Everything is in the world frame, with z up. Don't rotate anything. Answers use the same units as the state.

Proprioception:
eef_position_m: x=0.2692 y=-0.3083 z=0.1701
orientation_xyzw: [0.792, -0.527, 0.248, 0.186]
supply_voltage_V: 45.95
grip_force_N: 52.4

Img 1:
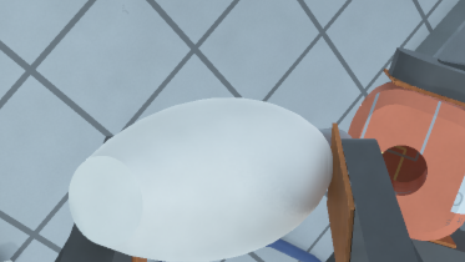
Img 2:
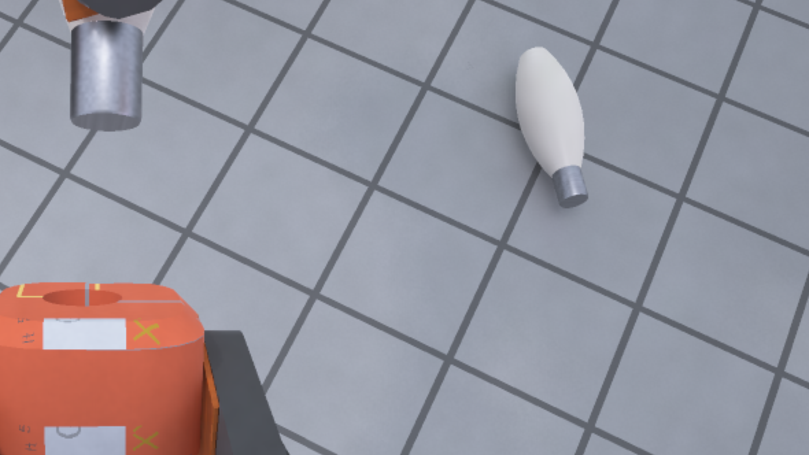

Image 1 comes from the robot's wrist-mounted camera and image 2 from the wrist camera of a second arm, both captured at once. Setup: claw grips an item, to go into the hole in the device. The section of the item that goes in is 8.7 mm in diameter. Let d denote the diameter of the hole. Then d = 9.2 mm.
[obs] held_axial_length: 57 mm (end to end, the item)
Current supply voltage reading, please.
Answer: 45.95 V
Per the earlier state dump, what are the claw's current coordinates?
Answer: x=0.2692 y=-0.3083 z=0.1701
